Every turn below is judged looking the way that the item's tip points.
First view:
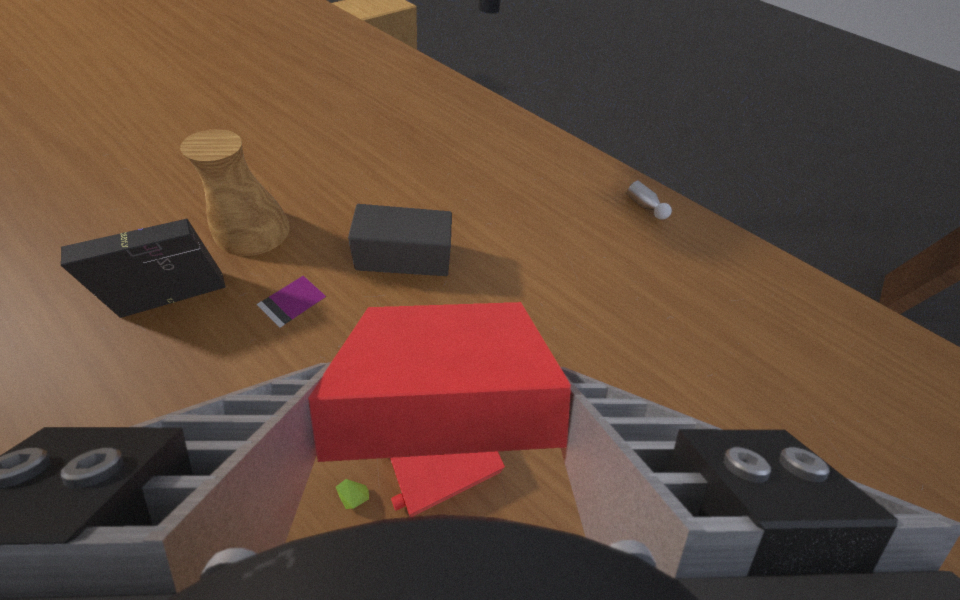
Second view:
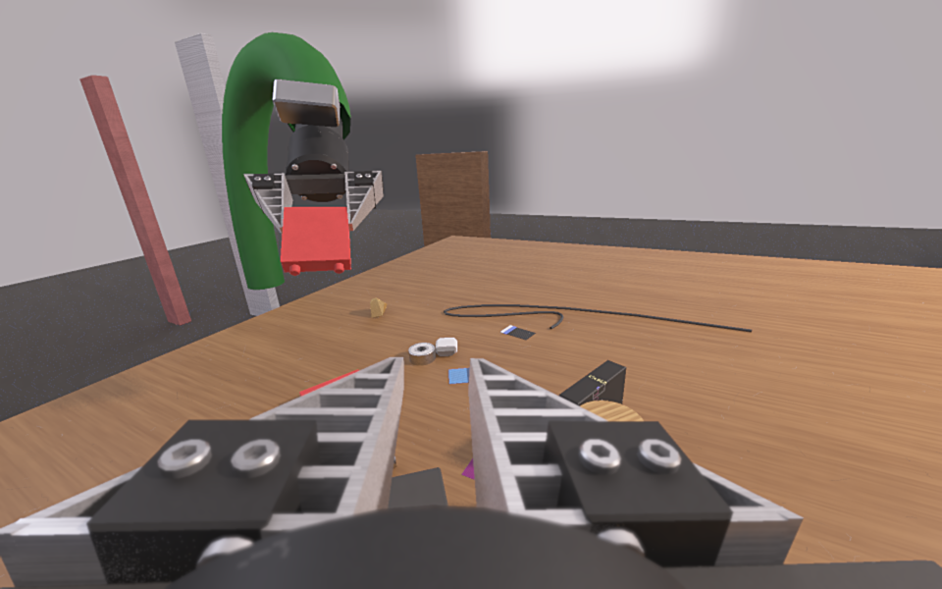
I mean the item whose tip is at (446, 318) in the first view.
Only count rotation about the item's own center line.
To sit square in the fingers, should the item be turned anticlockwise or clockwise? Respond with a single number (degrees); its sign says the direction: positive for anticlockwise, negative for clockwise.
-4
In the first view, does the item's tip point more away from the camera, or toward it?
away
